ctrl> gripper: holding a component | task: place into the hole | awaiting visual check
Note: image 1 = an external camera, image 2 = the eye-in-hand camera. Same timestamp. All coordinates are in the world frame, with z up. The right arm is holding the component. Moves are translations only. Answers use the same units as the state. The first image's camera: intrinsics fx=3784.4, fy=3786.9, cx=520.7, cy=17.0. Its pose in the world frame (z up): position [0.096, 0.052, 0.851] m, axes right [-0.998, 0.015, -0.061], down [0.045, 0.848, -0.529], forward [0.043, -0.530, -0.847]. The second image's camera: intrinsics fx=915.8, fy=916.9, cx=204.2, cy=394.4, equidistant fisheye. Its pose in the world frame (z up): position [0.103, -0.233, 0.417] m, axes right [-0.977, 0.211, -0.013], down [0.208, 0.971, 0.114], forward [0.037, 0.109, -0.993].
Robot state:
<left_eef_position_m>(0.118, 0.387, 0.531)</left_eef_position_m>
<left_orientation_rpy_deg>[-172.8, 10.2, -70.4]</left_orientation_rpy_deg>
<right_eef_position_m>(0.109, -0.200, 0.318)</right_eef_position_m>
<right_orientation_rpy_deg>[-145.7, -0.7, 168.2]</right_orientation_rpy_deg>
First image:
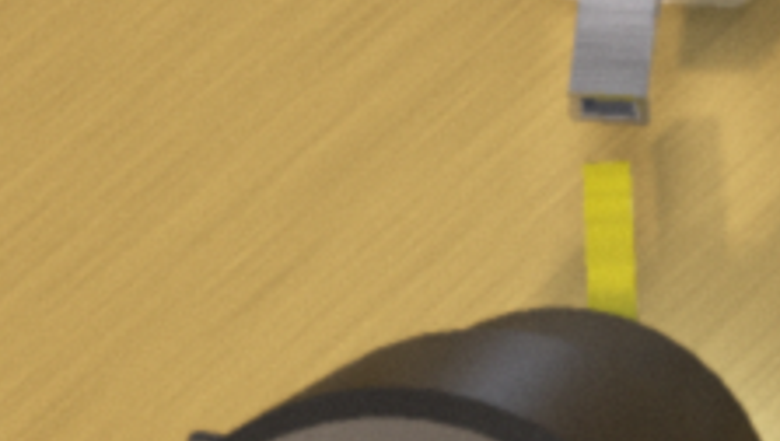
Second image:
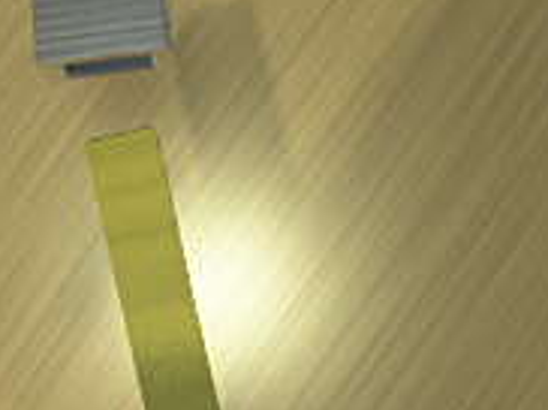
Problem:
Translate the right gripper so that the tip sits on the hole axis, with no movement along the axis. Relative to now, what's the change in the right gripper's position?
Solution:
(0.000, 0.000, 0.010)
